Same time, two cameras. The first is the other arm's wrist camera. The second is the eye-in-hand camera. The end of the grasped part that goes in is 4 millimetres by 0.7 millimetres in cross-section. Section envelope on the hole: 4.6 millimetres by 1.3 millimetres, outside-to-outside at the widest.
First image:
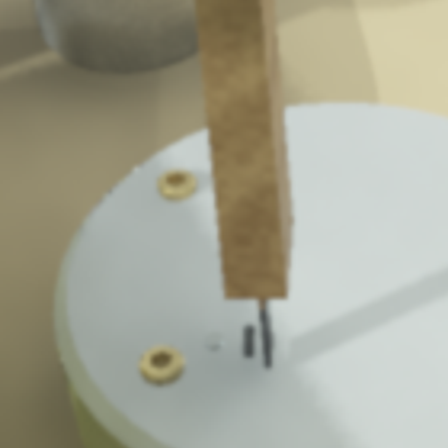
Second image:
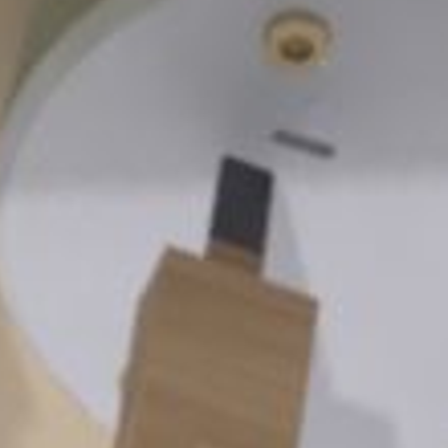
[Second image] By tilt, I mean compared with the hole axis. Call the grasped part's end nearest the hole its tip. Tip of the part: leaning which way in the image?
Right

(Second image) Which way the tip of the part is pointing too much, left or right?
It points too much to the right.

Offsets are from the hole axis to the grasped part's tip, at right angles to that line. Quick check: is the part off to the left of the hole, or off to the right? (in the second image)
It's off to the left.

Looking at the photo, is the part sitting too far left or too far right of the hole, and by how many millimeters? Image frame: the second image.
Too far left, 4 mm

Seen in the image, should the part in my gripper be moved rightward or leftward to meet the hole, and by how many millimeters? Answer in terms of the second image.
Rightward, 4 mm

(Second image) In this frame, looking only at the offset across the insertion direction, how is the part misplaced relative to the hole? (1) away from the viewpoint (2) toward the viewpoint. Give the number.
1

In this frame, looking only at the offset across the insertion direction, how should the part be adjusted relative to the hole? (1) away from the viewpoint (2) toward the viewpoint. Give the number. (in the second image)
2

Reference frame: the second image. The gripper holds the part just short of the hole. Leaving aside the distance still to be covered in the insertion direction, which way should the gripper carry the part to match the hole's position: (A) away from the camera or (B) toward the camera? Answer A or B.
B
